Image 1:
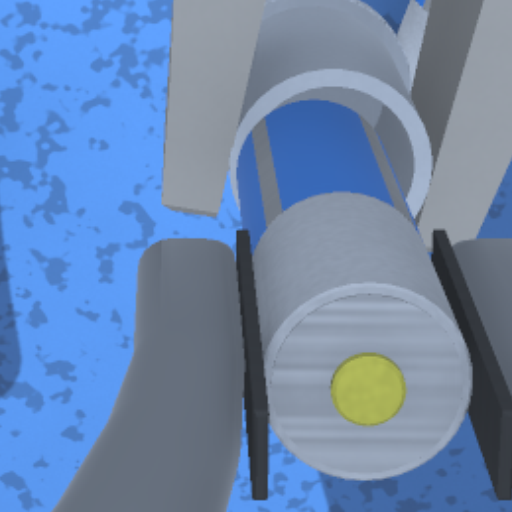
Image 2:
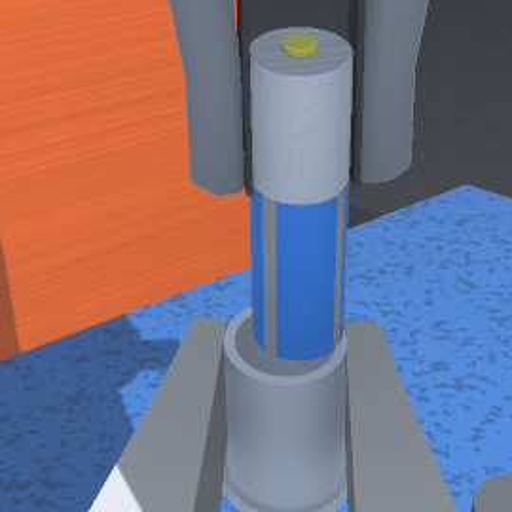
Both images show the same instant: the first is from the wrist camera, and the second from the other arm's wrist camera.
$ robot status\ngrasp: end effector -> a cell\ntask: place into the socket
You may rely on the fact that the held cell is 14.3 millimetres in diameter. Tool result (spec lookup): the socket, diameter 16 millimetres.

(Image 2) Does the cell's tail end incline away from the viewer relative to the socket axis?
No
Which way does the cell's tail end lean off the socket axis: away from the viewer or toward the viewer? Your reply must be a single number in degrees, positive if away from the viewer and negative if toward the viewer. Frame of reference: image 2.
-2
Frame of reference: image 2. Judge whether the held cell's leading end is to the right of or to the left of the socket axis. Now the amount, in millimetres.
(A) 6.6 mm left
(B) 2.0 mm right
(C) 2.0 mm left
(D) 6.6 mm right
B
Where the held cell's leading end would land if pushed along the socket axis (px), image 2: [297, 340]
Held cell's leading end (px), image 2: [297, 329]
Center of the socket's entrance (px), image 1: [330, 167]
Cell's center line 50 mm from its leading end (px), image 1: [367, 385]
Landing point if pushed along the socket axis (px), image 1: [310, 164]
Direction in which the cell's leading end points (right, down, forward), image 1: [0.00, -0.24, 0.97]
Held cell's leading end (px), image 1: [311, 171]
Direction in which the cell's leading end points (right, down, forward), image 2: [0.04, 0.87, 0.49]
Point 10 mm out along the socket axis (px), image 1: [340, 201]
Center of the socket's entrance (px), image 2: [285, 340]
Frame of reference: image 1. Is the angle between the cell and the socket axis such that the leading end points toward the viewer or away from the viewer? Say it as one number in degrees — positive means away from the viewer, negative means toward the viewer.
1
